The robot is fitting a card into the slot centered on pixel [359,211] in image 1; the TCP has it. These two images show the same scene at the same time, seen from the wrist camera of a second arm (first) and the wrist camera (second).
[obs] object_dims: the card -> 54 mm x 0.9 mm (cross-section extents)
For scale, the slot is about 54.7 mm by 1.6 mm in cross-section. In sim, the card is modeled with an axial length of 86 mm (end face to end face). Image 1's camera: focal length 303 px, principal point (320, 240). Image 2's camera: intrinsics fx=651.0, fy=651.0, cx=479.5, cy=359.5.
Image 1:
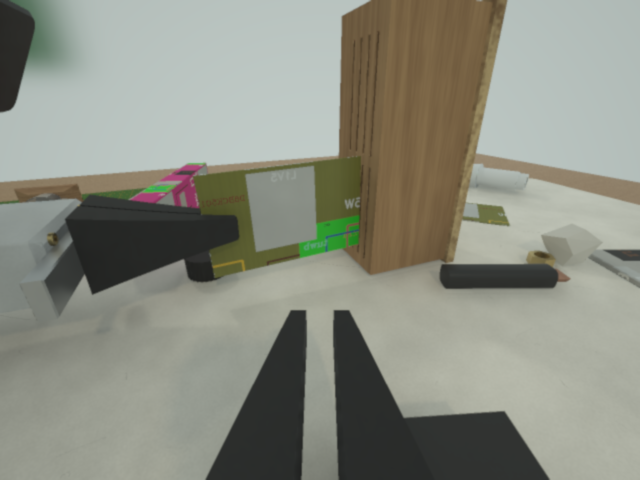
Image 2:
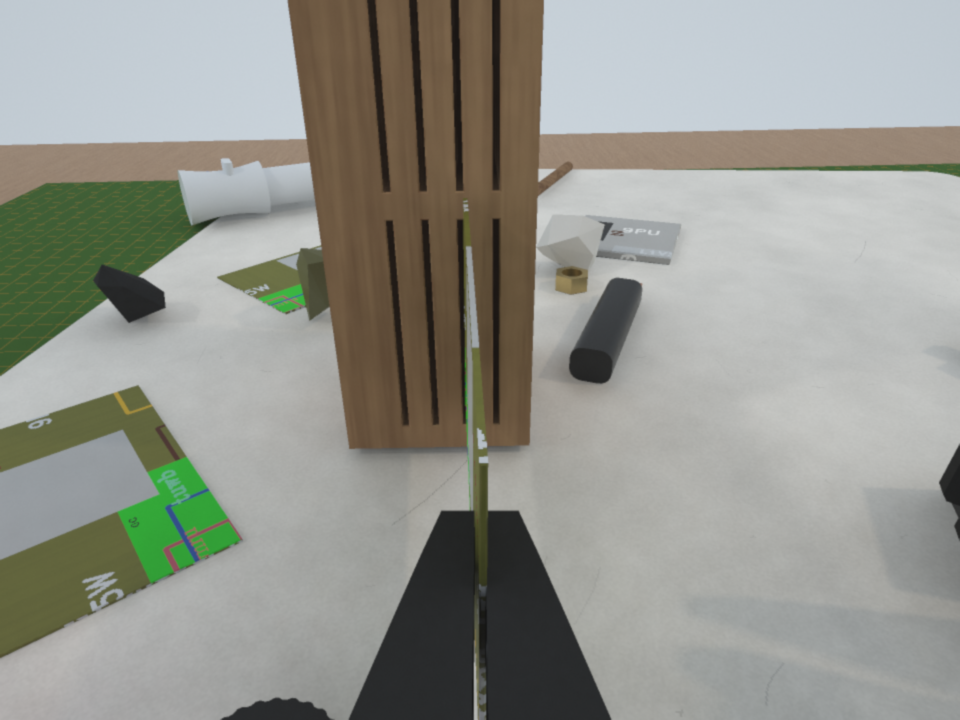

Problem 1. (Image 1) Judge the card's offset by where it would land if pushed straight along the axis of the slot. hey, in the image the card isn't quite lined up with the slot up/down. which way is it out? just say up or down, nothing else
up
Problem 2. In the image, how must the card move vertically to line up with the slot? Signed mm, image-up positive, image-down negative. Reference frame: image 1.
-5 mm
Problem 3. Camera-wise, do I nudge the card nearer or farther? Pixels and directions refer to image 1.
farther
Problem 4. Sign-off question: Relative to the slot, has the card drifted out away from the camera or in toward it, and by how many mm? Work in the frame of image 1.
In toward the camera, 3 mm
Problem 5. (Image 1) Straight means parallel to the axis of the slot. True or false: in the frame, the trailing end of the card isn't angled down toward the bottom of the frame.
False
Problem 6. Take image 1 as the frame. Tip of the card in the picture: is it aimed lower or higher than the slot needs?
higher
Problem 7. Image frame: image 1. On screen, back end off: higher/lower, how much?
Lower, 2°
